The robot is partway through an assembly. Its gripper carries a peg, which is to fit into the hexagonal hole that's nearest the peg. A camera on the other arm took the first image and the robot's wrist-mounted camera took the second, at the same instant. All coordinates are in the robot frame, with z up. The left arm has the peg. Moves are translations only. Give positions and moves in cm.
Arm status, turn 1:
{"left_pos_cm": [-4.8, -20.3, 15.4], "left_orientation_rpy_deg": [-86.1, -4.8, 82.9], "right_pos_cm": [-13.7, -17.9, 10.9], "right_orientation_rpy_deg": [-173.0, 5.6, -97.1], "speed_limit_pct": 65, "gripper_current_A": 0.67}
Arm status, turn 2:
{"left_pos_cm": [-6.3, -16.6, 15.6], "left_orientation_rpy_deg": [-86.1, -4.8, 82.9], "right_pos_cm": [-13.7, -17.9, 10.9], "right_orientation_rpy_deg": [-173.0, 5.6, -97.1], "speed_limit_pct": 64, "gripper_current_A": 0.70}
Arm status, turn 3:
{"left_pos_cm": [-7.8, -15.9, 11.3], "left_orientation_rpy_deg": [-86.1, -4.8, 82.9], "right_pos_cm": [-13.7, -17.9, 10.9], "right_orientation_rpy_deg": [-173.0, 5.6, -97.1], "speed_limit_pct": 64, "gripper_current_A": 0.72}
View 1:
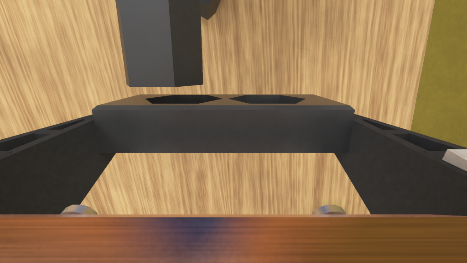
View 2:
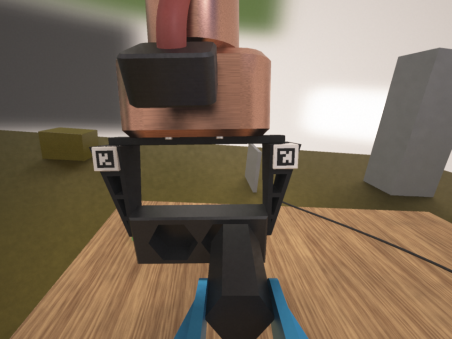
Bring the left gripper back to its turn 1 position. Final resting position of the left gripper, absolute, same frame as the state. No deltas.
[-4.8, -20.3, 15.4]

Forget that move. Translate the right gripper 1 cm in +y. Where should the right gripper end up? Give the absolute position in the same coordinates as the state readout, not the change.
[-13.7, -16.9, 10.9]
